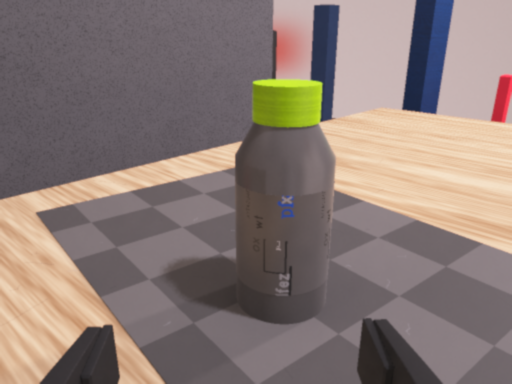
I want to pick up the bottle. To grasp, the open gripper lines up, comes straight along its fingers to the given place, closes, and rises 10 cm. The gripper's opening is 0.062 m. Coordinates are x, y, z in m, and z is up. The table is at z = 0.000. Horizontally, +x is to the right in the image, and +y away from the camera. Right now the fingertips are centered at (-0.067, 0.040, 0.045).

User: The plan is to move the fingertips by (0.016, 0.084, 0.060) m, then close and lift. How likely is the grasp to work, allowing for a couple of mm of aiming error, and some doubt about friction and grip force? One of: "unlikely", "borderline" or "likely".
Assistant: borderline

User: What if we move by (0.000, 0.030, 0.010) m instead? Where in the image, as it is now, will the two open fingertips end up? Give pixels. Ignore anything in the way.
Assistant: (143, 257) and (340, 254)

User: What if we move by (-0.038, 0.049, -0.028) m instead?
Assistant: (65, 317) and (226, 313)
